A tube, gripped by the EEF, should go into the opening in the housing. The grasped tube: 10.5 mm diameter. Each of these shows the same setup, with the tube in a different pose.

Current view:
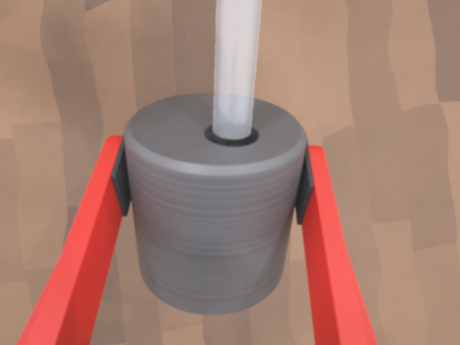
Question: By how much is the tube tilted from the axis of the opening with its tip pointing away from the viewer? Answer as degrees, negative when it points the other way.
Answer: 0
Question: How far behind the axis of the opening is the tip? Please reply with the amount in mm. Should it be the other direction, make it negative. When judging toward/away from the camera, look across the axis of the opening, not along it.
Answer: 0.0
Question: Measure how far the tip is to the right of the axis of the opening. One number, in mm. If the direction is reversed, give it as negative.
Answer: 0.0
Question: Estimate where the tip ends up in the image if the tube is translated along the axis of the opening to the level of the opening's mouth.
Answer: (231, 133)
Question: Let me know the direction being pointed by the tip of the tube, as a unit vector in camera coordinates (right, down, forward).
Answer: [-0.05, 0.84, 0.53]

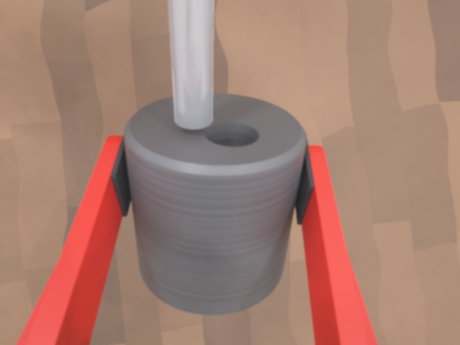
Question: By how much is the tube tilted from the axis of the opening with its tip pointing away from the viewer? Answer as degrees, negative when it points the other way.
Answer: 6
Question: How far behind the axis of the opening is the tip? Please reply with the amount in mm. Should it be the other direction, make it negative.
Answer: 1.5
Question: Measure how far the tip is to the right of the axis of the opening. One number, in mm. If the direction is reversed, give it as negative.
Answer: -10.7
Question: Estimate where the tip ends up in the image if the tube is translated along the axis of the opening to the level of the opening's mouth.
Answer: (193, 130)
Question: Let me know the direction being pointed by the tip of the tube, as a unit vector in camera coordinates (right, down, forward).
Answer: [-0.04, 0.79, 0.61]

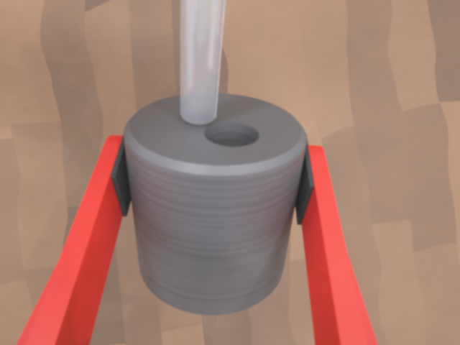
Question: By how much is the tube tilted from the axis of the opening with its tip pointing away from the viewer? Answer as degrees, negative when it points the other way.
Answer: 13
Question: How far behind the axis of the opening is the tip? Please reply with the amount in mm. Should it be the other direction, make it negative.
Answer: 8.7
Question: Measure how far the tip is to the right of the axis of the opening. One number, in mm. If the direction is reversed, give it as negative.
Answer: -9.7
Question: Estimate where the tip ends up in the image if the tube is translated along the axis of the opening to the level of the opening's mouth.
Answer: (198, 119)
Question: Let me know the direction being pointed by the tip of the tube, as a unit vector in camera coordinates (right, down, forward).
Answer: [-0.10, 0.70, 0.71]

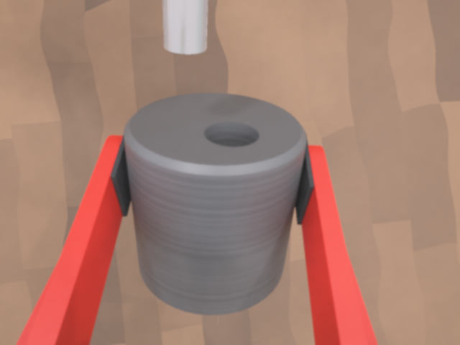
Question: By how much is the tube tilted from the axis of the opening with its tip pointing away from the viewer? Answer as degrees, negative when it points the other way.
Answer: 3
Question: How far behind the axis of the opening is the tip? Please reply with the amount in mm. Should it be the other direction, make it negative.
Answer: 2.0
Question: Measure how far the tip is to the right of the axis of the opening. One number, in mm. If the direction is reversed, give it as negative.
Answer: -12.7
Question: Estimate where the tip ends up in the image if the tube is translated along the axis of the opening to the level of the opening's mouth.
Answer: (186, 129)
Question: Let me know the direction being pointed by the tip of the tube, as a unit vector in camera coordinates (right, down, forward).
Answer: [-0.07, 0.82, 0.57]

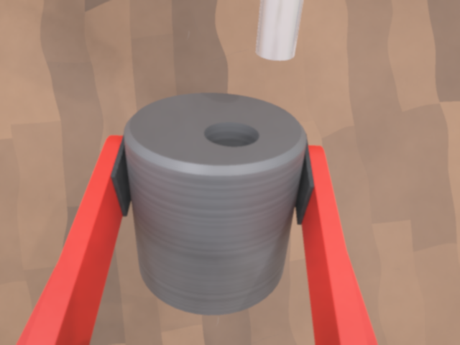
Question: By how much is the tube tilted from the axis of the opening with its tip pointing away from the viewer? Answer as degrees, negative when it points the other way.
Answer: 6
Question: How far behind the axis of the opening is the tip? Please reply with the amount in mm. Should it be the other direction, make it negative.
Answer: 9.1
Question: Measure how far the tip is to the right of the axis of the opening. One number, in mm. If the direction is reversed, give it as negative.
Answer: 10.0
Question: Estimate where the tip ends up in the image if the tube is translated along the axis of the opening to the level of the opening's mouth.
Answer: (267, 123)
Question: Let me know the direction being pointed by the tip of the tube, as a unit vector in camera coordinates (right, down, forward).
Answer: [-0.05, 0.78, 0.62]

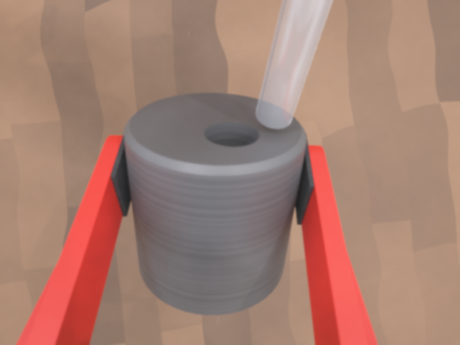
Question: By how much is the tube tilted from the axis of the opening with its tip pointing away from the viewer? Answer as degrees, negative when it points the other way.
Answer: 19
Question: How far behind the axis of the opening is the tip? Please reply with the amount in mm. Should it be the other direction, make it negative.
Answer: 5.6
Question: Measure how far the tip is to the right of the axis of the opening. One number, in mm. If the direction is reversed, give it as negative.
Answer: 11.4
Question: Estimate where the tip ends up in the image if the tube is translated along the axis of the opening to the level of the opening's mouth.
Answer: (272, 128)
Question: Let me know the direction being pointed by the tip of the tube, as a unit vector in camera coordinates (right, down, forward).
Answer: [-0.13, 0.62, 0.78]
